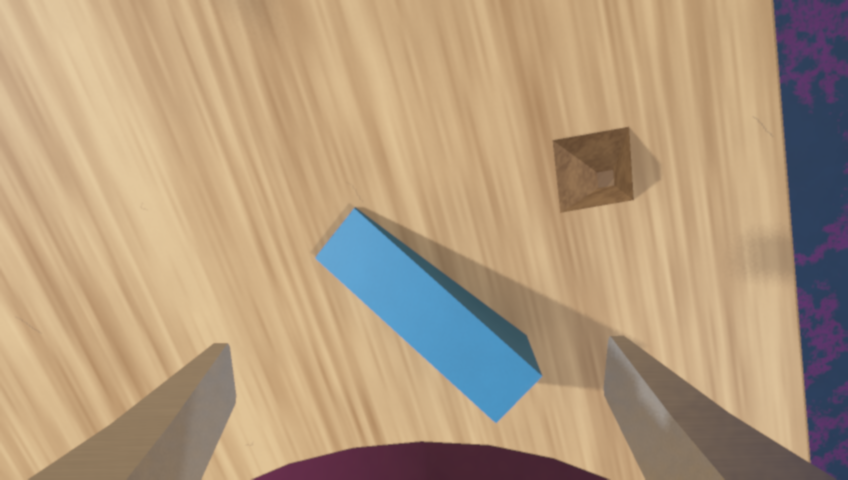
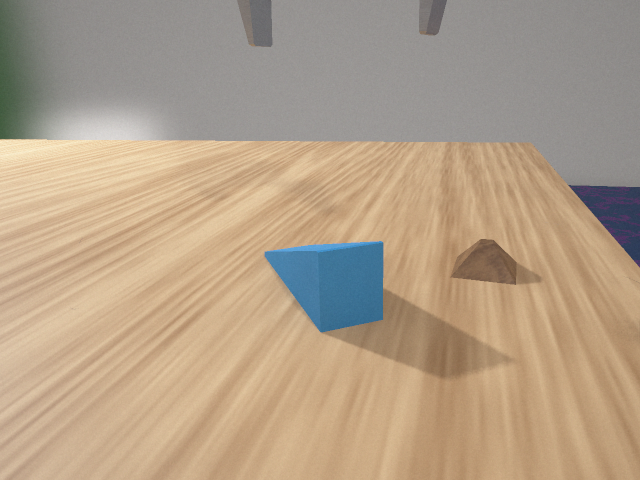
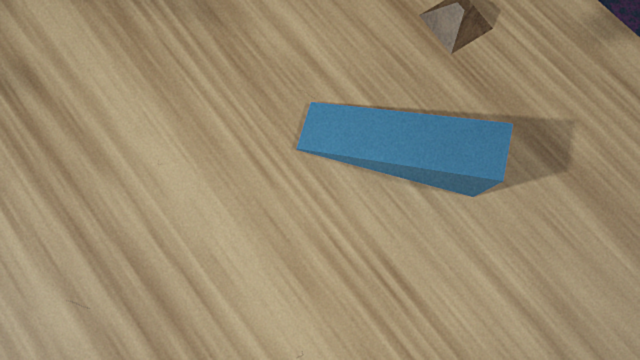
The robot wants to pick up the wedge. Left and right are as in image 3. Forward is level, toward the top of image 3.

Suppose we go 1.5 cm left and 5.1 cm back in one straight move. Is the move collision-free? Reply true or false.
true
